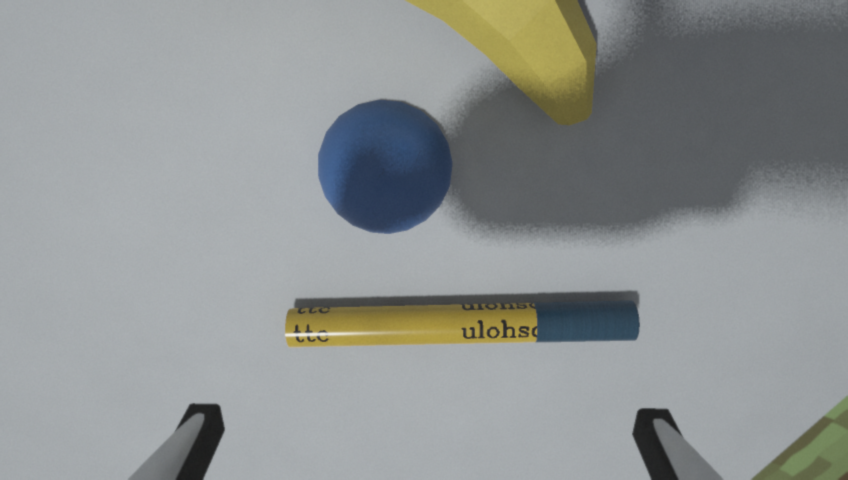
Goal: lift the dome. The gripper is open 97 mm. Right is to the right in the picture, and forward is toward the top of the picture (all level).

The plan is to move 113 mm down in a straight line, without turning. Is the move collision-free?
No.
